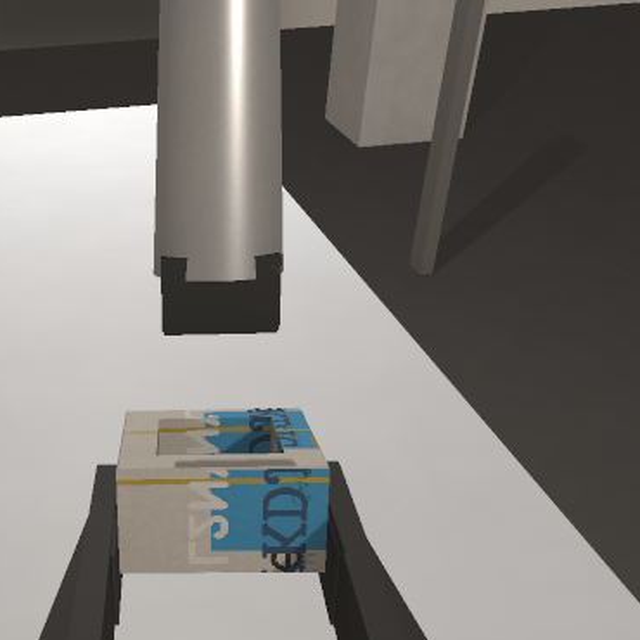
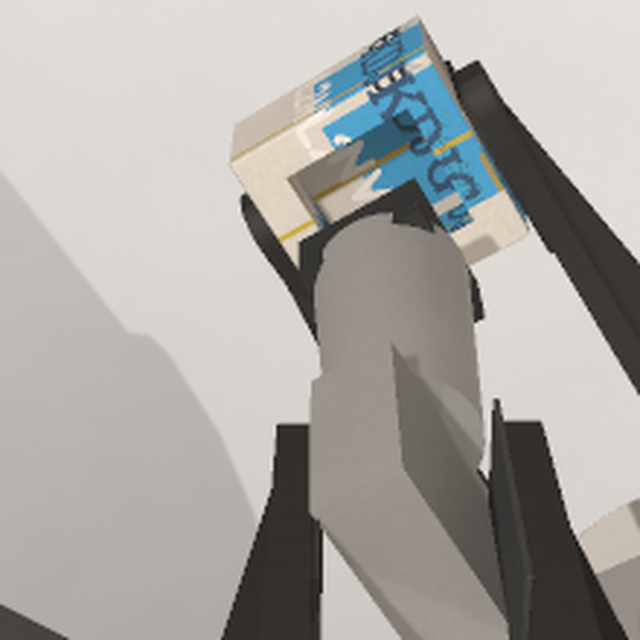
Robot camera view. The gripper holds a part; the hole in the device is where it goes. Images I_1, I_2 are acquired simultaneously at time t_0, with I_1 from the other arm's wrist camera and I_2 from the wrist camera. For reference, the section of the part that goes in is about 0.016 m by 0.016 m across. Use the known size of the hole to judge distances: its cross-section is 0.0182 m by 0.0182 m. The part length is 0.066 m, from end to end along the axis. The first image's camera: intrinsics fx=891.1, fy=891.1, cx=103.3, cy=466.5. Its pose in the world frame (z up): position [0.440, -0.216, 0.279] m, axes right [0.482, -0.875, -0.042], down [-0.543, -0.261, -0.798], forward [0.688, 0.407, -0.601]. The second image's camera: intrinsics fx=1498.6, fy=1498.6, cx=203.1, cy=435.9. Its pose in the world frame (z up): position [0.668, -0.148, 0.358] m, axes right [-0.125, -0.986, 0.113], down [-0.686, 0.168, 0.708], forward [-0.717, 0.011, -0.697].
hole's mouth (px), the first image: (217, 435)
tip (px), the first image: (217, 323)
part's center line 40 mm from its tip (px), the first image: (219, 18)
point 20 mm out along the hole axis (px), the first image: (217, 303)
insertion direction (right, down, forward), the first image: [0.04, 0.94, 0.34]
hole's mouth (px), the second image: (380, 199)
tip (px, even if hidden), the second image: (388, 259)
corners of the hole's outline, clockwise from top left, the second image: (285, 178), (407, 108), (474, 221), (355, 285)
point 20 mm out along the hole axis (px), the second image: (385, 263)
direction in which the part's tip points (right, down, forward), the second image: [0.06, -0.52, 0.85]
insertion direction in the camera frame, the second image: [0.07, -0.52, 0.85]
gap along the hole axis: 17.2 mm
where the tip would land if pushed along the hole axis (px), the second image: (383, 204)
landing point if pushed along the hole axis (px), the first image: (217, 436)

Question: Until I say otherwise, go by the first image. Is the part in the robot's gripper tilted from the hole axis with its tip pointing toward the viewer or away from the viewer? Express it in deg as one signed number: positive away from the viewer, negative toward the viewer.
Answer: 0

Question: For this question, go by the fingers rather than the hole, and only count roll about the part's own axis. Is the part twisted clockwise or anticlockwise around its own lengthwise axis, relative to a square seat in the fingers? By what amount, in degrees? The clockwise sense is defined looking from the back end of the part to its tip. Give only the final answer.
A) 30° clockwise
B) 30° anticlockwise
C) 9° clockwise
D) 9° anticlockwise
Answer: B

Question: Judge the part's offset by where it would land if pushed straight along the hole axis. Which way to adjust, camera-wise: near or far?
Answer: Far.

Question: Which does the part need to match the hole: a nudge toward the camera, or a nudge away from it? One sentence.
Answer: It needs a nudge away from the camera.
